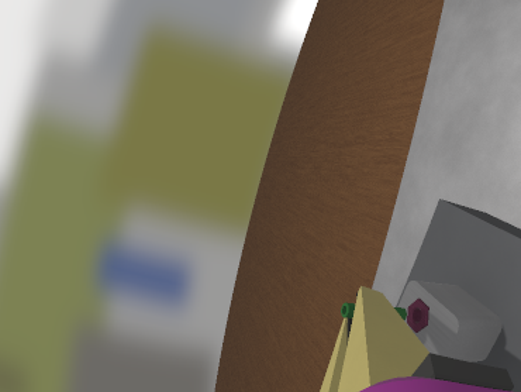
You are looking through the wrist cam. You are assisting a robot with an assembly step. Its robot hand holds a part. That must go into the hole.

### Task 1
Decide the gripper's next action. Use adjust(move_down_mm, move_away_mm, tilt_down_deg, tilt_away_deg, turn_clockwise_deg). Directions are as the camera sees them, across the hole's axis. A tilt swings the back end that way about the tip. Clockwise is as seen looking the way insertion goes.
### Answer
adjust(0.0, 0.0, 0, 0, 0)
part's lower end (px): (402, 314)
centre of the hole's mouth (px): (416, 315)
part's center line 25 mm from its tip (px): (351, 310)
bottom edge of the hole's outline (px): (415, 322)
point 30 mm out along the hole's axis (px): (357, 311)
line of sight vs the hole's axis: 51.0°
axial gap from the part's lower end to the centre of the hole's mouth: 7.7 mm
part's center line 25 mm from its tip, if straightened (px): (351, 310)
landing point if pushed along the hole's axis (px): (416, 315)
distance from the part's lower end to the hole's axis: 0.0 mm
